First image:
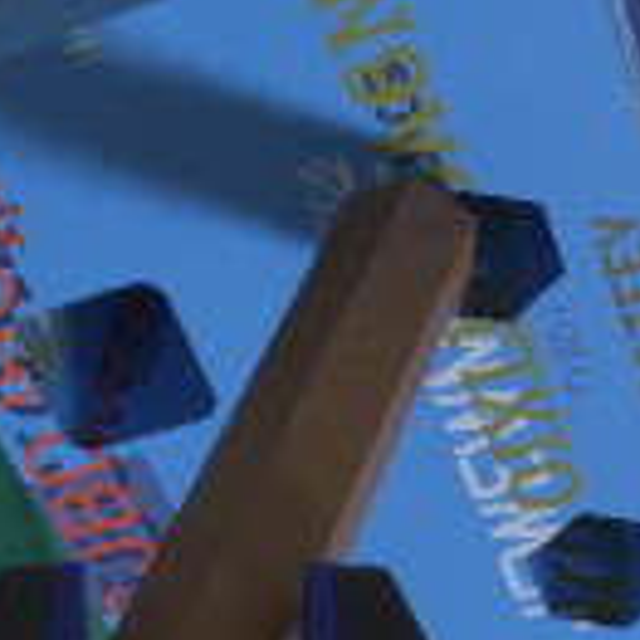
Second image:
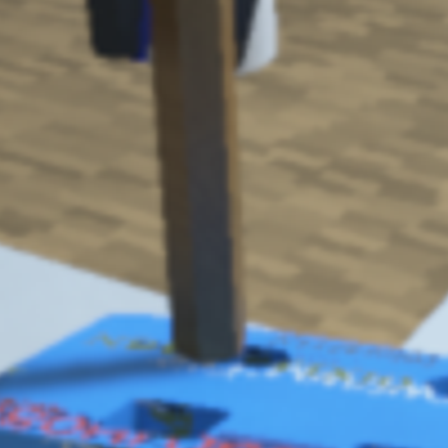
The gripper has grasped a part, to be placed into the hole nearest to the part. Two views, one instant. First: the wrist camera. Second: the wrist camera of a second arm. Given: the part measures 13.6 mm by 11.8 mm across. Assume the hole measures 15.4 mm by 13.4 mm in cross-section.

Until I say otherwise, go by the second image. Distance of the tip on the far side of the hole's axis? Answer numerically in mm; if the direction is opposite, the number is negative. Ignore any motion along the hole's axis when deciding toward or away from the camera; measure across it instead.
-2.5
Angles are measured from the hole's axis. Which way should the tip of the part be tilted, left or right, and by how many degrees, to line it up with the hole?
Left, 4 degrees
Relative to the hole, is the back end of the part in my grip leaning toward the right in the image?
No
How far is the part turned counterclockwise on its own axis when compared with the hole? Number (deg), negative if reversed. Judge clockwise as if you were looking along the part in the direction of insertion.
-23
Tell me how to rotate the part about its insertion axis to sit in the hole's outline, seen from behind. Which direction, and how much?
Counterclockwise, 23 degrees
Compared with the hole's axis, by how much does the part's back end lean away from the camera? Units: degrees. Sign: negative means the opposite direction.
-16
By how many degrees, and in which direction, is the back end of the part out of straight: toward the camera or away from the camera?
16°, toward the camera
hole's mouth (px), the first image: x=485, y=258
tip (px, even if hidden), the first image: x=412, y=229
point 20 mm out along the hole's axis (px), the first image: x=487, y=376
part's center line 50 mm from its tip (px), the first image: x=224, y=616
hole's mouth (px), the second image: x=252, y=356
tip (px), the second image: x=210, y=349
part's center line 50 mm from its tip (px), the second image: x=194, y=82
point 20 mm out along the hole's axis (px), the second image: x=256, y=246
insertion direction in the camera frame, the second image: [-0.06, 0.94, 0.33]
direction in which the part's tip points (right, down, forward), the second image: [0.00, 0.82, 0.57]
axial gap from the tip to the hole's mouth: 1.8 mm
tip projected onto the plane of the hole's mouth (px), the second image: x=209, y=358
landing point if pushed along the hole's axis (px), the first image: x=413, y=219
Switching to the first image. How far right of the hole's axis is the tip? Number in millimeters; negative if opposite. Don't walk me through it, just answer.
-6.8
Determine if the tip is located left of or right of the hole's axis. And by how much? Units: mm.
left, 6.8 mm
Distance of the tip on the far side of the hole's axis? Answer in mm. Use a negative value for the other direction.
-4.1
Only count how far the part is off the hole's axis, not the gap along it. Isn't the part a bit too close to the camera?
Yes
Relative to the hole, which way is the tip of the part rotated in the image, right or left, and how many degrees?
Right, 14 degrees
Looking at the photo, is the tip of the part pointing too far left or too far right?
It's pointing too far right.
